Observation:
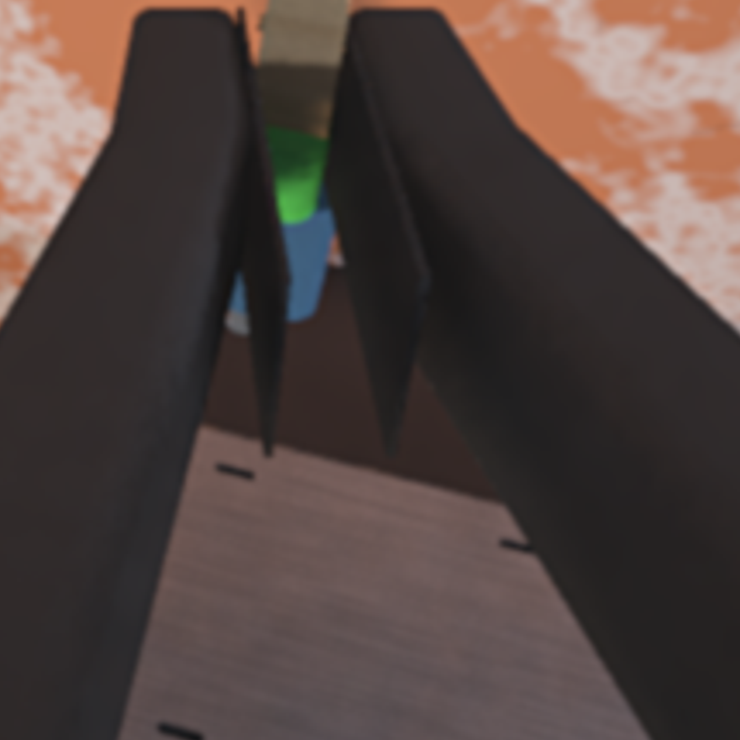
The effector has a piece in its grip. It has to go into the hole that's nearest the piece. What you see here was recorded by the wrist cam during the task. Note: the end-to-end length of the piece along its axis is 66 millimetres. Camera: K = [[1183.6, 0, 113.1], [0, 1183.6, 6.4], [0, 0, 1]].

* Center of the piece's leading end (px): (249, 331)
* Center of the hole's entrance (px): (234, 471)
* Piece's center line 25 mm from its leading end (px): (270, 216)
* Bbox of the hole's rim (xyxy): [213, 461, 256, 481]
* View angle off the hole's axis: 28 degrees
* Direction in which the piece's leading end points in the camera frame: [0.00, 0.67, 0.74]
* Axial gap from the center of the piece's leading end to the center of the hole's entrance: 32 mm
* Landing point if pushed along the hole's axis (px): (226, 466)

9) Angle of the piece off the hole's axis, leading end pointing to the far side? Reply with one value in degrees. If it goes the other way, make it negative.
+6

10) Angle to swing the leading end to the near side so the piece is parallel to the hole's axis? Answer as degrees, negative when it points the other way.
+6

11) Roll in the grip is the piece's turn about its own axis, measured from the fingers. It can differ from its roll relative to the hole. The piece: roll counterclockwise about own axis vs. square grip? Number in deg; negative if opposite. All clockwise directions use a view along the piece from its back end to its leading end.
-16

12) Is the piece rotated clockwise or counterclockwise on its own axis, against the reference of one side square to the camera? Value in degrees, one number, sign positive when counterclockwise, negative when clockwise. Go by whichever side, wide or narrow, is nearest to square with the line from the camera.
-2
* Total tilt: 6 degrees
